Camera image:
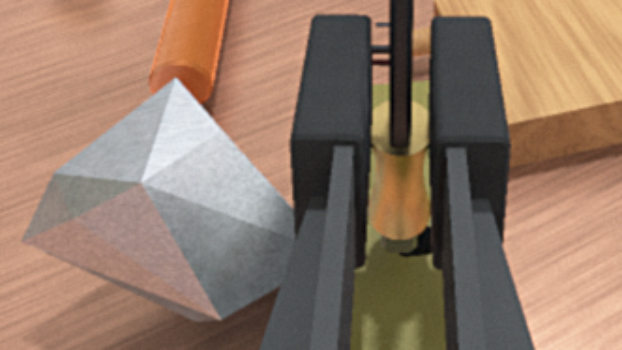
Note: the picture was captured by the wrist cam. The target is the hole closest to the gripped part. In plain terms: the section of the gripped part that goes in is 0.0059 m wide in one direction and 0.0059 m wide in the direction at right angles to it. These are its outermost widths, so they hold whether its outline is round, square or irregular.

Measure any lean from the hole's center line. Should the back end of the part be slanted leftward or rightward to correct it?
It should be slanted leftward.
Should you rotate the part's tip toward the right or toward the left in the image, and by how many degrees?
Toward the right, 3°
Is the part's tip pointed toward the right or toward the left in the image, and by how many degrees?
Toward the left, 3°
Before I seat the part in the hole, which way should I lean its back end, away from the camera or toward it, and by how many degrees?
Toward the camera, by 5 degrees.
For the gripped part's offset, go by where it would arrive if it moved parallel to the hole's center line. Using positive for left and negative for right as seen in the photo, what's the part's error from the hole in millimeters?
+2.8 mm
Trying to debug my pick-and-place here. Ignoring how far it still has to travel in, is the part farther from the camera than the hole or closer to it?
Closer
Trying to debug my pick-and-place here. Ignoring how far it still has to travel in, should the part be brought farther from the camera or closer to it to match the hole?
Farther
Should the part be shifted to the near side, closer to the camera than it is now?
No
